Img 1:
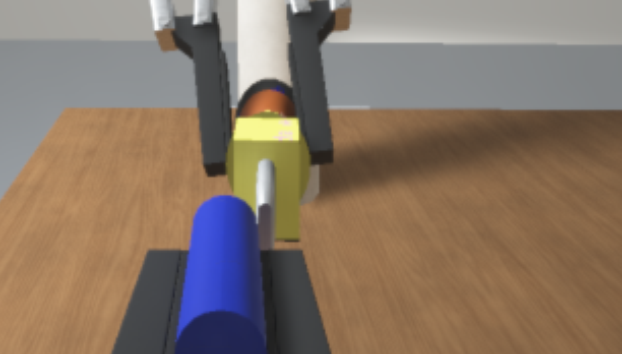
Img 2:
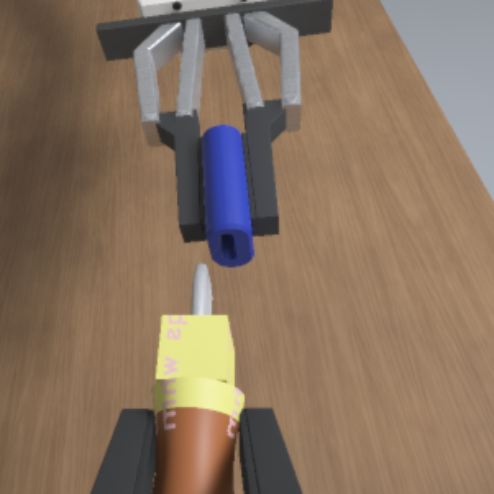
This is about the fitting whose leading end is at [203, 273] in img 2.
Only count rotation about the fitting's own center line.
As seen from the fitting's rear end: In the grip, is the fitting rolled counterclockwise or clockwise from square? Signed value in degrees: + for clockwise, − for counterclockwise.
-6
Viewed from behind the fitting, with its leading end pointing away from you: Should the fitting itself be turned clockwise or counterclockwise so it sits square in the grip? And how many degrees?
clockwise, 6°
